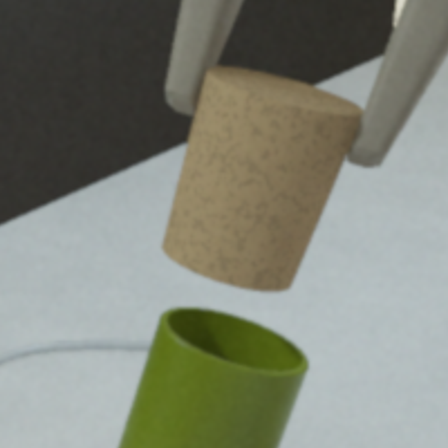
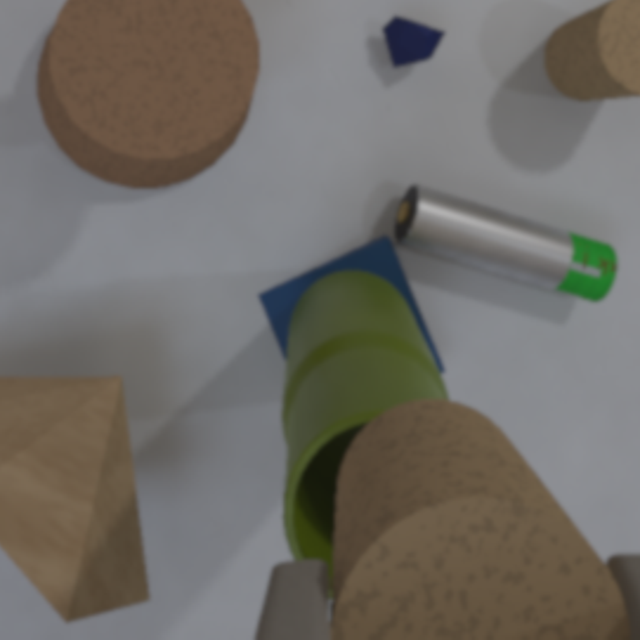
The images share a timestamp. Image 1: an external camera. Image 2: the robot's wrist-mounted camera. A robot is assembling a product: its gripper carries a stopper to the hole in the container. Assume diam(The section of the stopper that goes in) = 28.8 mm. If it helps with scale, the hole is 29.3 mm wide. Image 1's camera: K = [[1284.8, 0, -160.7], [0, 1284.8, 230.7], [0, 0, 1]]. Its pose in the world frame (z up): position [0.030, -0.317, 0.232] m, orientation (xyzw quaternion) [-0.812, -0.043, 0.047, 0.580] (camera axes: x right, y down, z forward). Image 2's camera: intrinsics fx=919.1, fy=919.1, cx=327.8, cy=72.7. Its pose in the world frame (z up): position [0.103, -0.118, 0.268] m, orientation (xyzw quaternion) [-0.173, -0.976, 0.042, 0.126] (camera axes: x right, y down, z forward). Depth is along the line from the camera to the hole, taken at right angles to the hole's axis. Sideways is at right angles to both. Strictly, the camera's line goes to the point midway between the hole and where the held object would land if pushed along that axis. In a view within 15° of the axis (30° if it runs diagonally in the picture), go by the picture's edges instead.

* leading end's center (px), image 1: x=226, y=264
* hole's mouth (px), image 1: x=234, y=338
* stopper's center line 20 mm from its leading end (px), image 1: x=256, y=173
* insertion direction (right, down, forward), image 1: [-0.21, 0.92, 0.33]
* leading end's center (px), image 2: x=432, y=494
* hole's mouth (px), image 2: x=383, y=513
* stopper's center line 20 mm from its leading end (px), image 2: x=454, y=565
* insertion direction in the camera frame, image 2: [-0.02, 0.04, 1.00]
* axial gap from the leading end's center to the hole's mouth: 18 mm
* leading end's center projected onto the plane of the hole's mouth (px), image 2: x=417, y=447
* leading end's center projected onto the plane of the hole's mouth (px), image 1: x=199, y=343

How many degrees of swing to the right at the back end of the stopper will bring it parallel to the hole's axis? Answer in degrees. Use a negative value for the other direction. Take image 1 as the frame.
0.0

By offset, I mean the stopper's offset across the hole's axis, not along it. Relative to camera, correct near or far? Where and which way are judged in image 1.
Far

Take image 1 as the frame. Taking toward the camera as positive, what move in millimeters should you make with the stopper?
-10 mm

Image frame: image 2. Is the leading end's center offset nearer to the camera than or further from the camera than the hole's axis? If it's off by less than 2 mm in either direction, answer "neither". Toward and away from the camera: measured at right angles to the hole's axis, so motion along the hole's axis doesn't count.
nearer
